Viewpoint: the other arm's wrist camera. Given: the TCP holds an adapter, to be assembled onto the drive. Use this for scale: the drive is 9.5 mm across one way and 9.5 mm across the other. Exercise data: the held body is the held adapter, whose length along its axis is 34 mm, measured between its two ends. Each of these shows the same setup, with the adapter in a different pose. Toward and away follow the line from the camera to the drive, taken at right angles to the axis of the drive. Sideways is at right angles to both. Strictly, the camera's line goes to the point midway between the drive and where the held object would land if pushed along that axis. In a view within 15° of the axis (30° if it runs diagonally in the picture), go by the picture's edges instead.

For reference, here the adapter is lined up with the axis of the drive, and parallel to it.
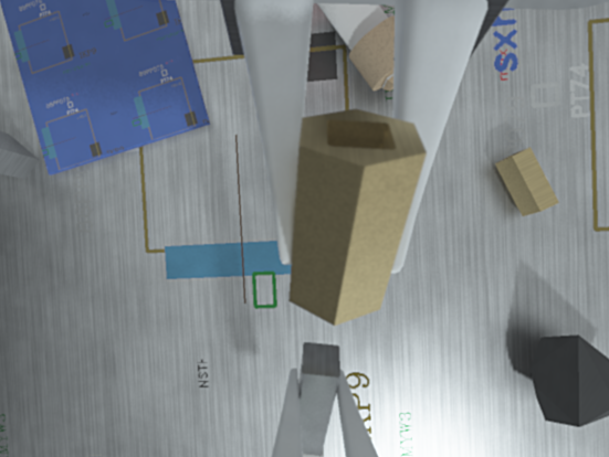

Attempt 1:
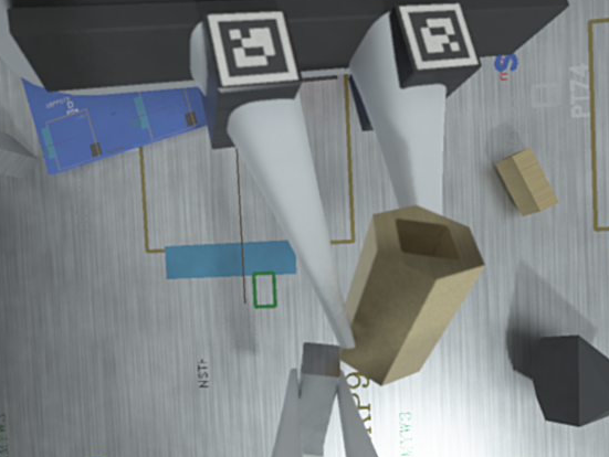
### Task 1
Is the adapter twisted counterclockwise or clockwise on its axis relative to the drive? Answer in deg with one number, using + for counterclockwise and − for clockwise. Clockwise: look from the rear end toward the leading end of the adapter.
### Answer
-1
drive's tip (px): (321, 359)

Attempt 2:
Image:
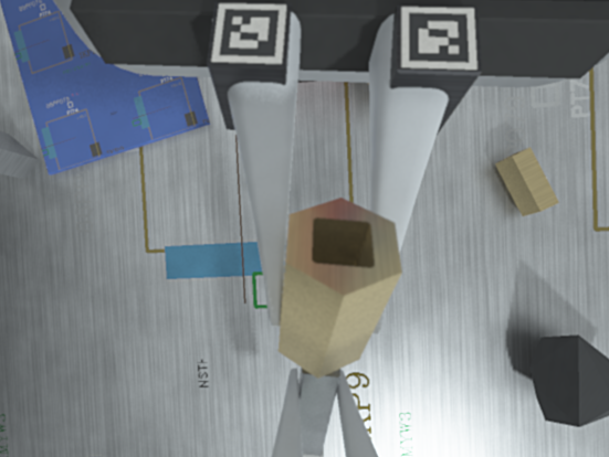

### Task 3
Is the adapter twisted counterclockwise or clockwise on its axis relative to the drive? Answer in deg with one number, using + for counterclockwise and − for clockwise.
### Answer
1

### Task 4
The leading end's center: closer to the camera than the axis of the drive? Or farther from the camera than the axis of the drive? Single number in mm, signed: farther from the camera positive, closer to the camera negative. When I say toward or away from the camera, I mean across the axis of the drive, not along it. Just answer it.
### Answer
-2
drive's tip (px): (321, 359)

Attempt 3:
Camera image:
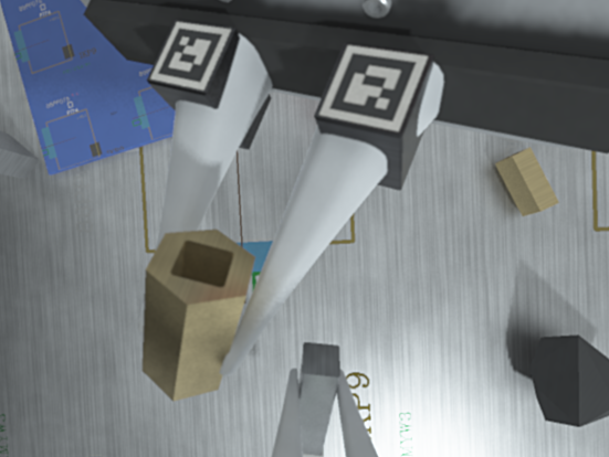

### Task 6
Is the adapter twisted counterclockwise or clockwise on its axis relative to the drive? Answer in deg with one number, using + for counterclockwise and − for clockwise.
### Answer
-1

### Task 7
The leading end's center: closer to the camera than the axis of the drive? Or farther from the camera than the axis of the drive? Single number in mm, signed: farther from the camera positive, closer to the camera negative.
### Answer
-2
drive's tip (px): (321, 359)
